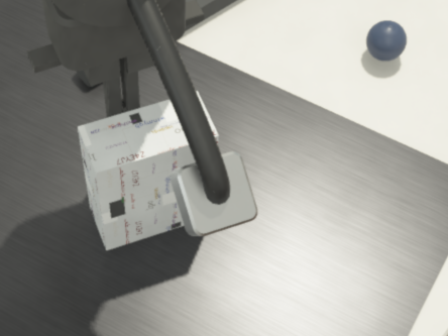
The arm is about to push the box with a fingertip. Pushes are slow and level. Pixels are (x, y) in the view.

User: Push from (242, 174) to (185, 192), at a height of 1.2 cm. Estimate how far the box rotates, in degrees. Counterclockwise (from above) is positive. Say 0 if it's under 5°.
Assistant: 0

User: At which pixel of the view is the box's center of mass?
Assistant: (149, 174)
